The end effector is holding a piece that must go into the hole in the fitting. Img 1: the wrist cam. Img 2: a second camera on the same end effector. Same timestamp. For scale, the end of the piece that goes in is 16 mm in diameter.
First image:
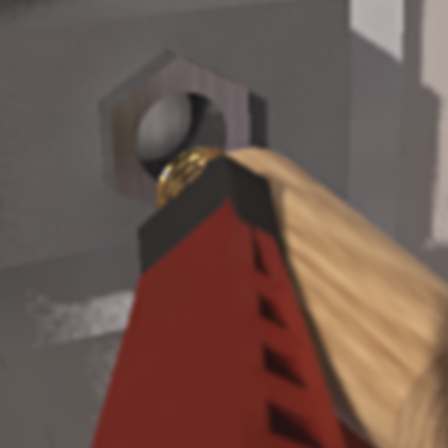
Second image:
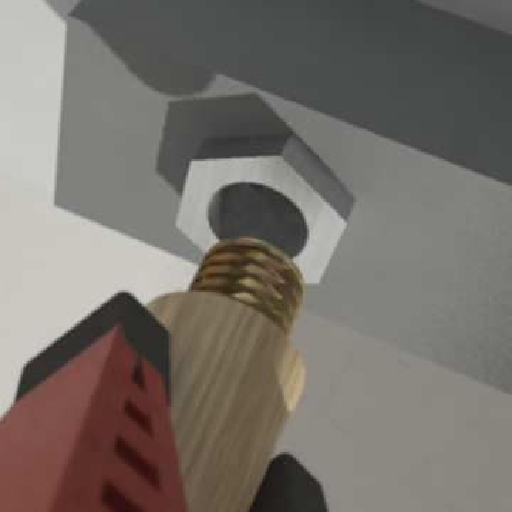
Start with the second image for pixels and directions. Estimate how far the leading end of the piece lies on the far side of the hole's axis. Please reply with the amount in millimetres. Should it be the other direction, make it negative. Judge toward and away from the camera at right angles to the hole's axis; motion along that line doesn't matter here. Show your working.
The second image: tip at (254, 275), hole at (256, 224)
The first image: tip at (199, 192), hole at (182, 139)
Let g be the gap along the axis, d the offset away from the second image's camera, and s the offset to the right in the second image
s ≈ 3.0 mm
In the second image it looks 6.8 mm out along the axis: 0.71 g + 0.71 d - 0.01 s = 6.8
In the first image it looks 7.0 mm out along the axis: 0.47 g - 0.53 d - 0.71 s = 7.0
Solving: g = 14.2 mm, d = -4.6 mm
So: -4.6
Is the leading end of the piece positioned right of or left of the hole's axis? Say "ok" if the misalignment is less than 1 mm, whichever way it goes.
Right
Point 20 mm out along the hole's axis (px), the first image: (233, 174)
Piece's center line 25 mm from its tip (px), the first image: (272, 250)
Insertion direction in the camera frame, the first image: [-0.28, -0.41, 0.87]
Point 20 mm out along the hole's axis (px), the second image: (214, 312)
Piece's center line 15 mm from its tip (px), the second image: (219, 351)
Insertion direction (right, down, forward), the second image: [0.37, -0.70, 0.61]
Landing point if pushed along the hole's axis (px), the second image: (282, 213)
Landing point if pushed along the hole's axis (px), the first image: (166, 166)
